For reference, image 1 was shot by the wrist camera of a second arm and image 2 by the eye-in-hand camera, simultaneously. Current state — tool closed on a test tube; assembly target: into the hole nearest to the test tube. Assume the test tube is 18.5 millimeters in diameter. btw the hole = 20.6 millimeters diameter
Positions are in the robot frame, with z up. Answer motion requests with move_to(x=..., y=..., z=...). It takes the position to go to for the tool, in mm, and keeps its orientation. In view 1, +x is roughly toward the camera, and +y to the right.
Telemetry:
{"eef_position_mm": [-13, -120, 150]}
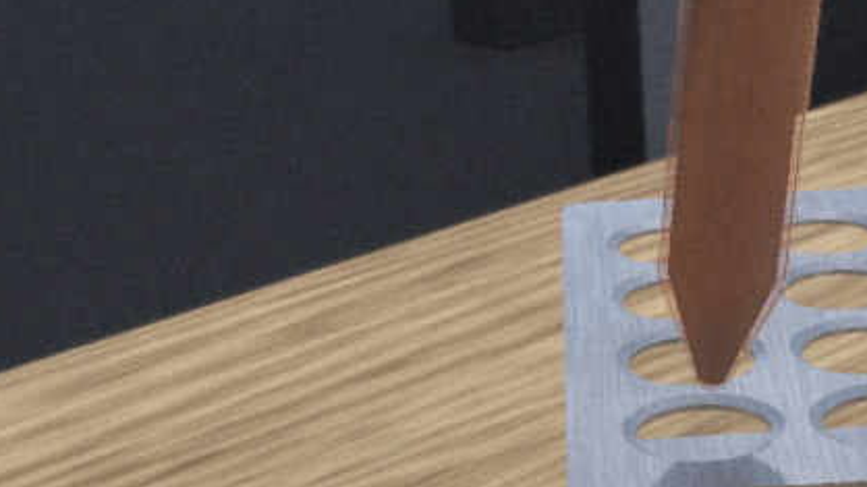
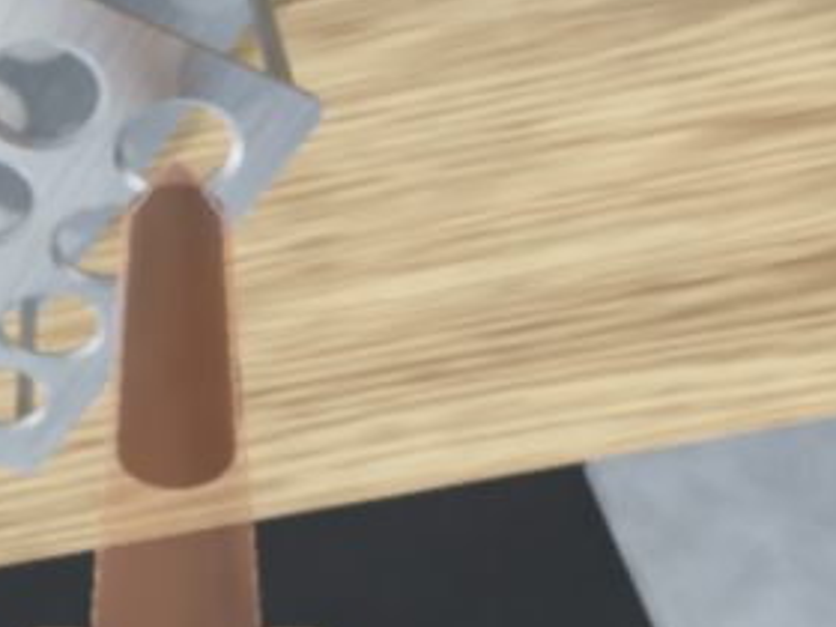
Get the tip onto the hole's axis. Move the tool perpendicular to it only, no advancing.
move_to(x=-13, y=-121, z=150)
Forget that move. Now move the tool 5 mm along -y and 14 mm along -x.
move_to(x=-27, y=-125, z=150)
